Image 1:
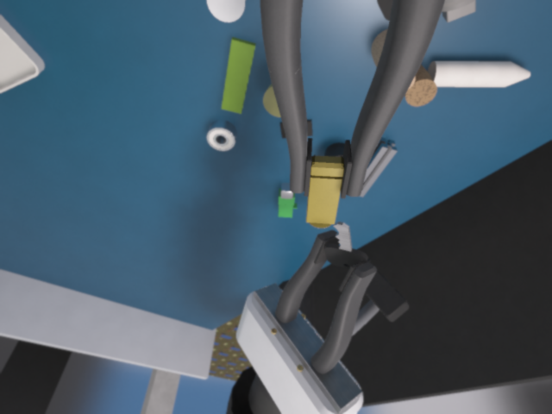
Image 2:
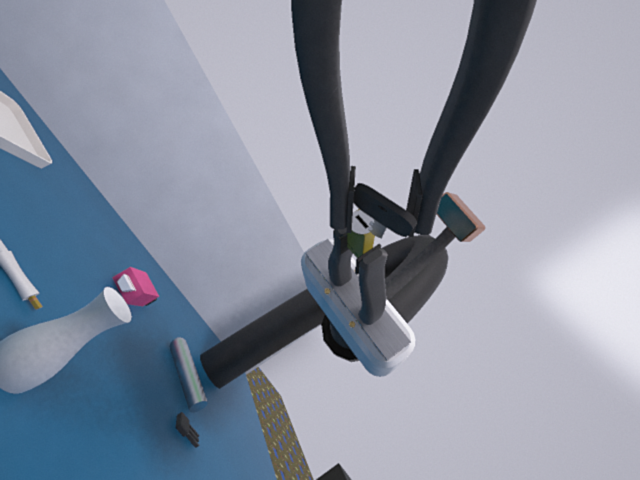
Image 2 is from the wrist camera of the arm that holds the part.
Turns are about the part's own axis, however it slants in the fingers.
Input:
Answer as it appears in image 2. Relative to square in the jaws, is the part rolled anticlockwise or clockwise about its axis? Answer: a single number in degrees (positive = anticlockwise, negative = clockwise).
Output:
-31
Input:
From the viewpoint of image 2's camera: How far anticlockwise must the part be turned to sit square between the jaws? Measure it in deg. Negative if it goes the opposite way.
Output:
31
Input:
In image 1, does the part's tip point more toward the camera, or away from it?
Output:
Toward
